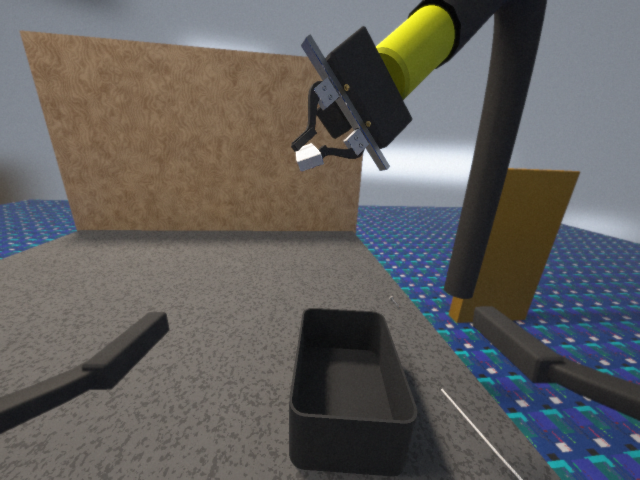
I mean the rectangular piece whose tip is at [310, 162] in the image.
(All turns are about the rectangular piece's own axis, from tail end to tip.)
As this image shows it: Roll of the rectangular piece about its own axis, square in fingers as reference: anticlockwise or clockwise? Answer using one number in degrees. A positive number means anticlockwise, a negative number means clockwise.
-19.8

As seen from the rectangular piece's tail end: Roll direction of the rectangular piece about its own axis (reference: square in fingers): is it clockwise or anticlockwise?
anticlockwise
